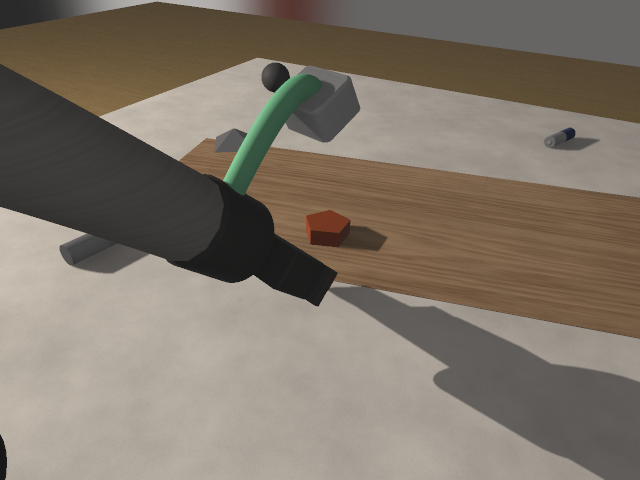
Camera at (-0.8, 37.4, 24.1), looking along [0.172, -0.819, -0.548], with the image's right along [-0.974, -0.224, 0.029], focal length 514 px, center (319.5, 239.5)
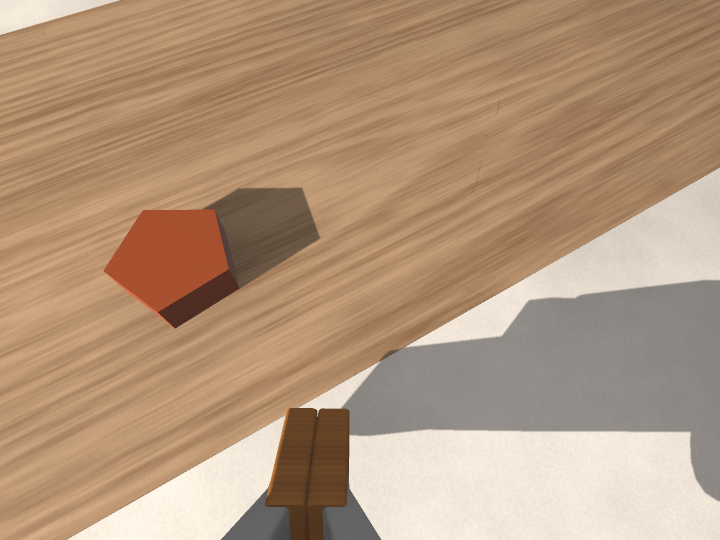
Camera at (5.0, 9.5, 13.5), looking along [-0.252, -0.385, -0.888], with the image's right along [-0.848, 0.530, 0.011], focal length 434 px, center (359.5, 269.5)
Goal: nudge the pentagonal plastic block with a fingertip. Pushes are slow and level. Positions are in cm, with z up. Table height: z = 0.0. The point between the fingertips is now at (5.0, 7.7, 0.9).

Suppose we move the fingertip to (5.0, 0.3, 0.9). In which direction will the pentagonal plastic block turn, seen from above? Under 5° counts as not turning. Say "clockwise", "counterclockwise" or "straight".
counterclockwise

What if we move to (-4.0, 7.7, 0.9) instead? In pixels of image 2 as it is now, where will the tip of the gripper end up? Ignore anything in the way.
(557, 277)

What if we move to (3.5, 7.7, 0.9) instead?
(364, 401)
